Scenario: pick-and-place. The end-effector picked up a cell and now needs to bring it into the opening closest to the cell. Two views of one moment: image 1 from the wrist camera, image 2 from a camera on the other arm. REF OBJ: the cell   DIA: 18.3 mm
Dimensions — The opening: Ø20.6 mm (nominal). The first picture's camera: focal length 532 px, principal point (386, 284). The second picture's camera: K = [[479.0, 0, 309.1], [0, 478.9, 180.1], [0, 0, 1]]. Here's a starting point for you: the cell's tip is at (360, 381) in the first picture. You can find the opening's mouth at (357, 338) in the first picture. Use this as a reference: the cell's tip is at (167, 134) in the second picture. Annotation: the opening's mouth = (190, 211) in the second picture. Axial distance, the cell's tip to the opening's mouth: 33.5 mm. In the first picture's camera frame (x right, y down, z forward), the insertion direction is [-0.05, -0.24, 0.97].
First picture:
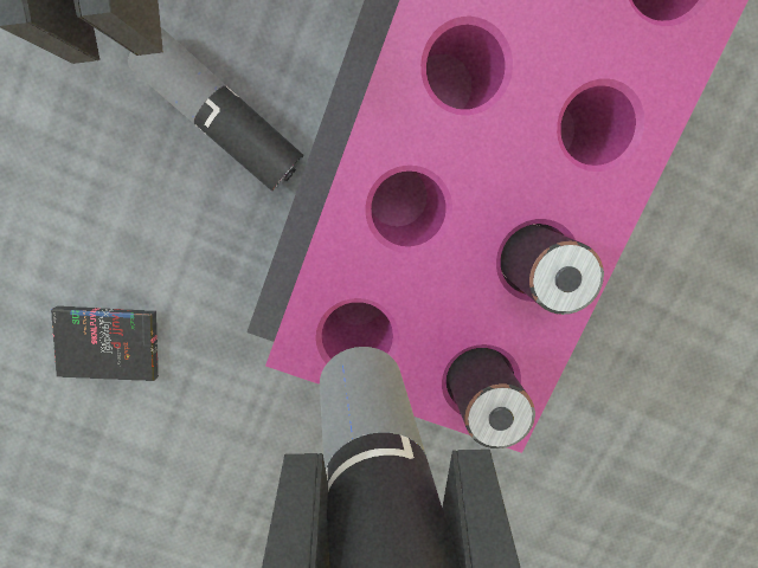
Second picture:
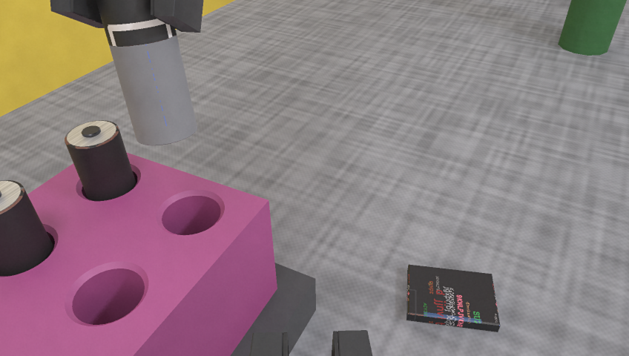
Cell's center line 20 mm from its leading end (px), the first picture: (371, 441)
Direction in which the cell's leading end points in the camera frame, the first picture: [-0.15, -0.40, 0.90]
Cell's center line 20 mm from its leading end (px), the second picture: (151, 69)
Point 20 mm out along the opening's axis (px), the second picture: (180, 165)
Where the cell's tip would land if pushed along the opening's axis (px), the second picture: (187, 214)
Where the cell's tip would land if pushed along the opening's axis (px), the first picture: (360, 332)
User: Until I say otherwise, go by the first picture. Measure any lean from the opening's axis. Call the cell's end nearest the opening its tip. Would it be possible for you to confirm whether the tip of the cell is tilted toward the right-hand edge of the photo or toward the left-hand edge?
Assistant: It is tilted toward the left-hand edge.
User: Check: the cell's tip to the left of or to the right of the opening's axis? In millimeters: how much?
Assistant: 0.7 mm right
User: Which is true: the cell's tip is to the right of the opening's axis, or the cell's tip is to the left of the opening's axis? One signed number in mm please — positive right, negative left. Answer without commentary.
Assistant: 0.7
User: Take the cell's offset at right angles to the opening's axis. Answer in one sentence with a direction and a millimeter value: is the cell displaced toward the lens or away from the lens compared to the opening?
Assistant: It is displaced 1.8 mm toward the lens.
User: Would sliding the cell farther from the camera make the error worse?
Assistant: No
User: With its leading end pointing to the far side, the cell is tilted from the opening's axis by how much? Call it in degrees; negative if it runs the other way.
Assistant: -10
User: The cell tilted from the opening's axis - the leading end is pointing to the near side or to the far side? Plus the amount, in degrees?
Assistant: 10 degrees to the near side
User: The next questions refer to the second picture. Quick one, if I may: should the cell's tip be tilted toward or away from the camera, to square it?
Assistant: Away
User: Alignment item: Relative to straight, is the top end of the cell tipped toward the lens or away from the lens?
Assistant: The top end is tipped 11° away from the lens.
